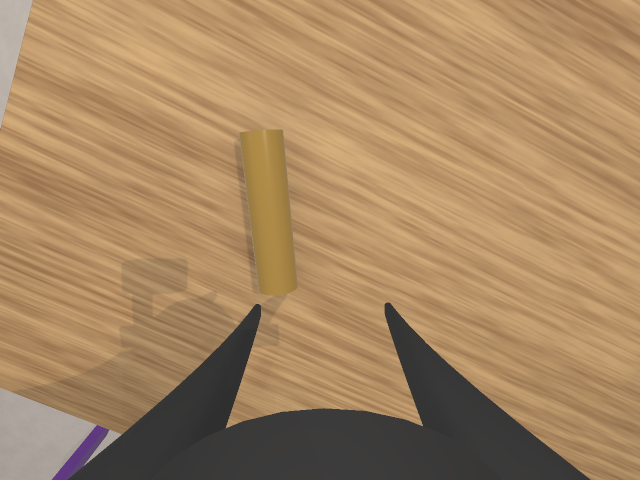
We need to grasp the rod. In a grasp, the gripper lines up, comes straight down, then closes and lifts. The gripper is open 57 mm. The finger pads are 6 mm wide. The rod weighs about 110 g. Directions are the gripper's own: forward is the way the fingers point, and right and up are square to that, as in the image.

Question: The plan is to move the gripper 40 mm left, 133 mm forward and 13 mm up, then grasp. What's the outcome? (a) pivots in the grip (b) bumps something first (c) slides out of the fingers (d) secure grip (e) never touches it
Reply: d

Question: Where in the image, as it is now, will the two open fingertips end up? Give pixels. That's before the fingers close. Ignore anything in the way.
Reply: (238, 225) and (307, 224)

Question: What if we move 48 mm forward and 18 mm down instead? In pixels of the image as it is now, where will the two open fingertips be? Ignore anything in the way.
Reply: (275, 302) and (369, 301)

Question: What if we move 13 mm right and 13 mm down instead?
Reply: (290, 334) and (412, 333)
